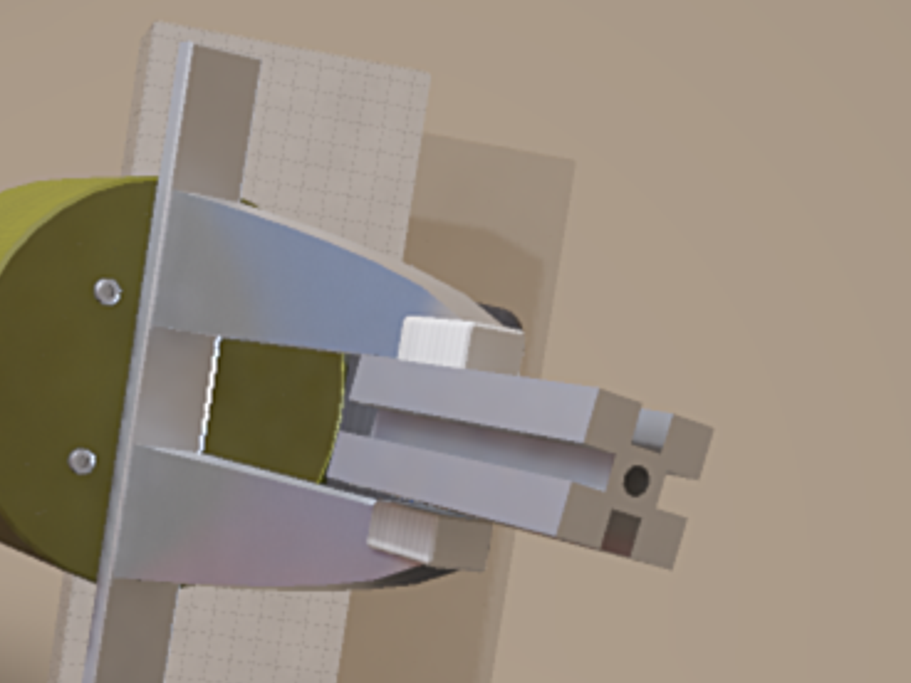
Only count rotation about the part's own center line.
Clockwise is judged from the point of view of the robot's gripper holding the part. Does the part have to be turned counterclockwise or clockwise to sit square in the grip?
Clockwise
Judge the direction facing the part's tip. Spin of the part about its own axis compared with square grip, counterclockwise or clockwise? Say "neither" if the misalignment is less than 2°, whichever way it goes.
Clockwise
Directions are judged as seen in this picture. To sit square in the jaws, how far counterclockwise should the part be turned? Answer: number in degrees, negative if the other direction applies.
+8
